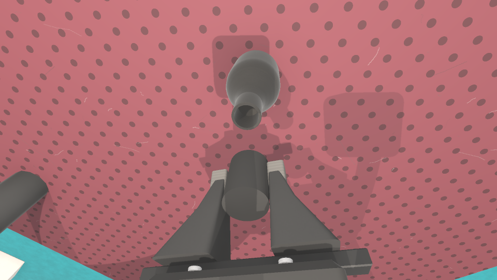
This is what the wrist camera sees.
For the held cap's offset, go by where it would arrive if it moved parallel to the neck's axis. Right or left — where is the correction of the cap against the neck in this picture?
Left
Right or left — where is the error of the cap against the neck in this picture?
Right
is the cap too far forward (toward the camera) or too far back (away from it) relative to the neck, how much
too far back, 28.1 mm
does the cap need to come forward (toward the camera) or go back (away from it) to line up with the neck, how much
forward, 28.1 mm
